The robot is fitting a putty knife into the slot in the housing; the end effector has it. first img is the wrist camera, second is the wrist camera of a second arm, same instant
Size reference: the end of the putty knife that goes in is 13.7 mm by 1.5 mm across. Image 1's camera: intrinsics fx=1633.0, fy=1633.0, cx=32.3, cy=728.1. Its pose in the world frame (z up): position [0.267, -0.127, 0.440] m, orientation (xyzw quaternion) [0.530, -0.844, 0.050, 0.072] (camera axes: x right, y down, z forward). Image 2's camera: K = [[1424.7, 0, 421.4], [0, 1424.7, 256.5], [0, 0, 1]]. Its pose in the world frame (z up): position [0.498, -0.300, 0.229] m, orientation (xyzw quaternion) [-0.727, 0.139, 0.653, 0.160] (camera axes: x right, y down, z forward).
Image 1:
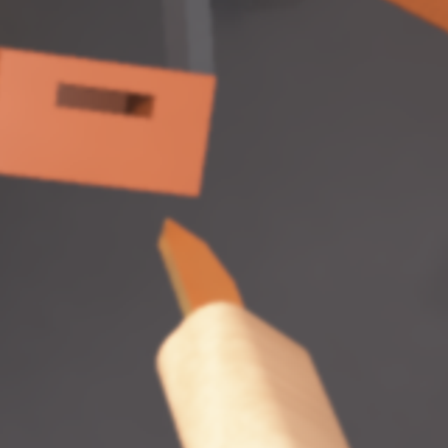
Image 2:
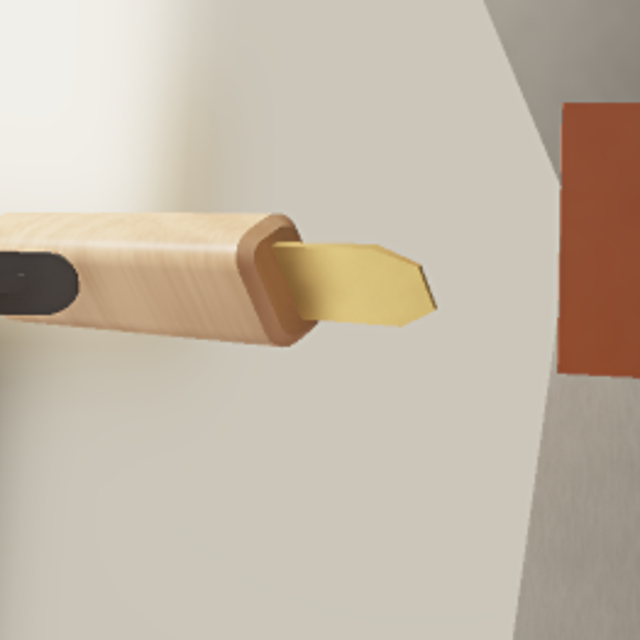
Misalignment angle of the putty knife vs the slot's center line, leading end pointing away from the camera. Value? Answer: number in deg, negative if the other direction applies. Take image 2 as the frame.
-26

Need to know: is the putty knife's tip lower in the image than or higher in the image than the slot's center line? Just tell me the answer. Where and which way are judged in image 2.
lower

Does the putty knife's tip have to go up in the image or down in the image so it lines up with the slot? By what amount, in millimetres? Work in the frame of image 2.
7.7 mm up

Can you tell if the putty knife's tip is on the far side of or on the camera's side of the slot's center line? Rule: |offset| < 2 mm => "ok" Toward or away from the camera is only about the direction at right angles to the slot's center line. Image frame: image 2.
far side

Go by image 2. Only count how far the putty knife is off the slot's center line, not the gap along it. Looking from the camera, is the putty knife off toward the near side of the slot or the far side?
Far side

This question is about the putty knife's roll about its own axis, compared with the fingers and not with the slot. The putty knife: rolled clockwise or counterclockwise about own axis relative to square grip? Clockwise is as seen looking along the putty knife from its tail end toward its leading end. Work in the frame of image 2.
clockwise

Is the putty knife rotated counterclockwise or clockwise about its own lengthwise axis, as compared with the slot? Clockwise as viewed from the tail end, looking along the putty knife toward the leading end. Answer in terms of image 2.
clockwise

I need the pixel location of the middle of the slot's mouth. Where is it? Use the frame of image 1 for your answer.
(105, 100)

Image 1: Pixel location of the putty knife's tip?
(185, 233)

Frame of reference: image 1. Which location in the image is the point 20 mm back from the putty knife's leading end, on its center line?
(214, 311)

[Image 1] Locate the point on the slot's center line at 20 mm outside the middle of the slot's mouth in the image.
(136, 104)

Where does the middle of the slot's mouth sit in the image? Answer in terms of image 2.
(567, 236)

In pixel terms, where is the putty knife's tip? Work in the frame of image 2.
(427, 287)

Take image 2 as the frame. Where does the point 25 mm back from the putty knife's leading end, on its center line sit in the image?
(312, 282)

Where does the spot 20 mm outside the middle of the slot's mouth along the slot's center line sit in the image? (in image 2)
(420, 232)

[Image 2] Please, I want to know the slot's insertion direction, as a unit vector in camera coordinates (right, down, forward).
[0.96, 0.03, -0.29]

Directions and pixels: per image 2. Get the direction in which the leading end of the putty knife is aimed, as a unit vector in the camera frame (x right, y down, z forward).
[0.73, 0.02, -0.68]

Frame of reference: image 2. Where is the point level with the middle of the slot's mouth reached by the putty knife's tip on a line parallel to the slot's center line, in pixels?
(589, 294)

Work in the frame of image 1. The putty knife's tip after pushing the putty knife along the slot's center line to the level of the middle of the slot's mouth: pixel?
(144, 218)

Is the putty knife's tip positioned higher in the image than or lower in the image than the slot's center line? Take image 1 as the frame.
lower

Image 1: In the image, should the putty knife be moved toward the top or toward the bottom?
Top
